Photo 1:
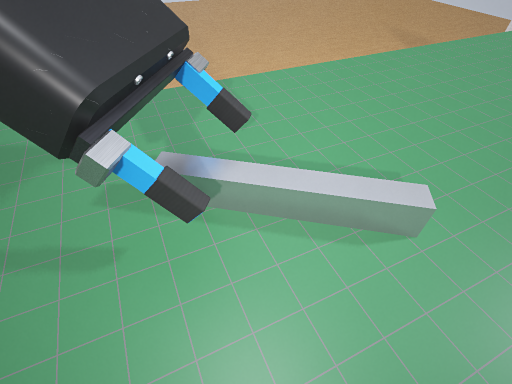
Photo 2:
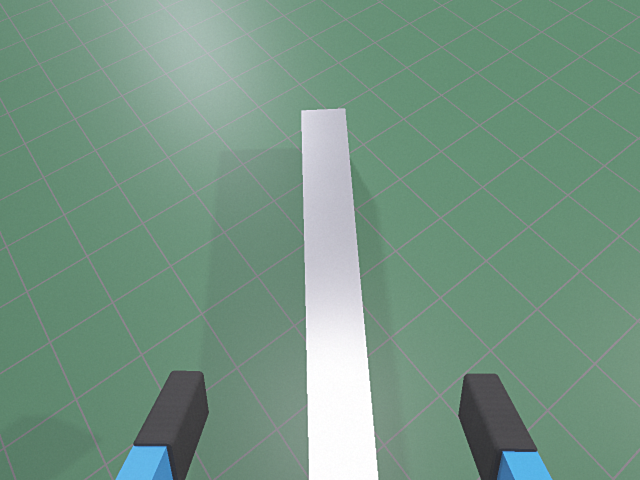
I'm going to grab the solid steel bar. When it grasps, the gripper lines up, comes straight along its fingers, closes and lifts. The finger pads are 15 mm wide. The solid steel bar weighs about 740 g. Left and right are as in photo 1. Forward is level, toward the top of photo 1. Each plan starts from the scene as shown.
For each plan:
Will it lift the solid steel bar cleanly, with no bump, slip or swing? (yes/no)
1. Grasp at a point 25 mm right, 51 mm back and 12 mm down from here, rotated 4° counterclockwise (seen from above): no
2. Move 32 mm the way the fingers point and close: yes
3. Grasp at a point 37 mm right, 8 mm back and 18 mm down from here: yes
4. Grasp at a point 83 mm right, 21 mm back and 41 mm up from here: no
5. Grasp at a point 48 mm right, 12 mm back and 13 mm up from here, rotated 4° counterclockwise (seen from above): no
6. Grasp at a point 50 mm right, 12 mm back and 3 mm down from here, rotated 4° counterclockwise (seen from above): yes
